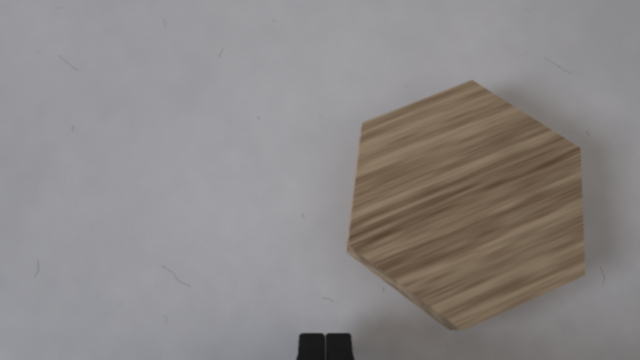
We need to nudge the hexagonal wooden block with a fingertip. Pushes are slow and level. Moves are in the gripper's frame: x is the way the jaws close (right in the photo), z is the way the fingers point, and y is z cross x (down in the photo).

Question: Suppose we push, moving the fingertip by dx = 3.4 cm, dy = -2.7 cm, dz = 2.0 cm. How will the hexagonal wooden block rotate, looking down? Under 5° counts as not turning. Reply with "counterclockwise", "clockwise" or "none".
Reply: none

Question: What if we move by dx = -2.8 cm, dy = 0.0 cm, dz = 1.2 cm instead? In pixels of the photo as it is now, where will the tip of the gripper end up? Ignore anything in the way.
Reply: [245, 327]

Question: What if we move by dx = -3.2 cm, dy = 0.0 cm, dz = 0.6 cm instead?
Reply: [228, 340]
